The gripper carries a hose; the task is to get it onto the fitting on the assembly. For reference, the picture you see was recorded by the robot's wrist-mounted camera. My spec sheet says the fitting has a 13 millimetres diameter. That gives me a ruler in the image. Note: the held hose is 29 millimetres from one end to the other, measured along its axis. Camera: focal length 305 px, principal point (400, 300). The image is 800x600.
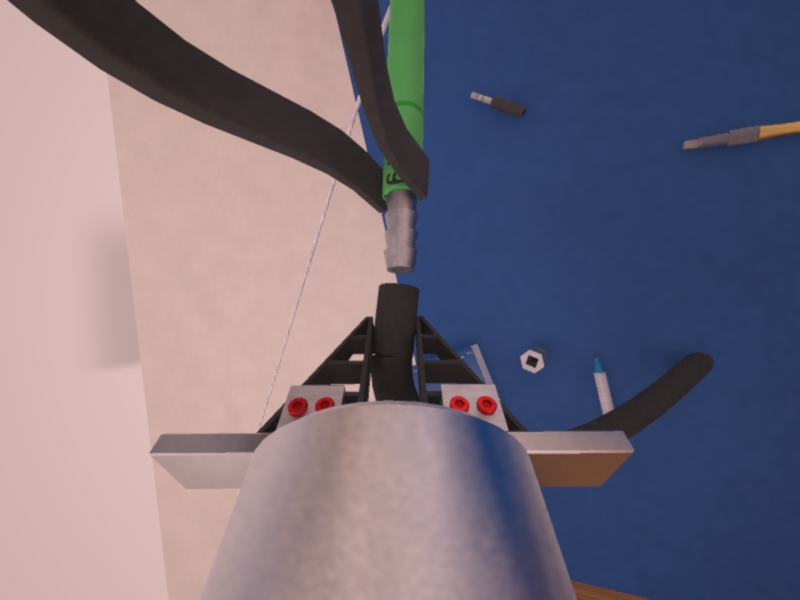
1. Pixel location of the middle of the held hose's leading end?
(399, 287)

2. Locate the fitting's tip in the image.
(400, 270)

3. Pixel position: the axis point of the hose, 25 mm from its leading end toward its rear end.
(393, 346)

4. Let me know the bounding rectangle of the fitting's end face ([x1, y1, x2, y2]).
[386, 266, 414, 274]

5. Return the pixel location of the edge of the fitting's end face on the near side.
(400, 266)

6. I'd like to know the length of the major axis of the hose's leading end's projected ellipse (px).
40 px

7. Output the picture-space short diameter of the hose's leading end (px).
8 px

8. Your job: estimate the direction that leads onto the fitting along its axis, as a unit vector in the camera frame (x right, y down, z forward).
[0.02, -0.98, 0.20]

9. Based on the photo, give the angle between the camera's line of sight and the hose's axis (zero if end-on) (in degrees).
78°

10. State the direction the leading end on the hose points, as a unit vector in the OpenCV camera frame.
[0.10, -0.98, 0.16]

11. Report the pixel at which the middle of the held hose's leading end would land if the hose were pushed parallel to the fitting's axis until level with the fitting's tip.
(399, 282)

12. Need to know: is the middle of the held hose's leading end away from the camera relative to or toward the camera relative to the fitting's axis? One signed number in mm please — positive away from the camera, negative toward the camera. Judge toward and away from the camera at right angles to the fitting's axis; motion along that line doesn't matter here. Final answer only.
18

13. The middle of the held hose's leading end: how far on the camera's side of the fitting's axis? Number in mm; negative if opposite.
-18

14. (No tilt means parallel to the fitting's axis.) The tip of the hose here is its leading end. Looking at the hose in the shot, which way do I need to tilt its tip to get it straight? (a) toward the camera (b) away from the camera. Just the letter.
b

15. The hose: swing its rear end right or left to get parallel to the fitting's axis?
right
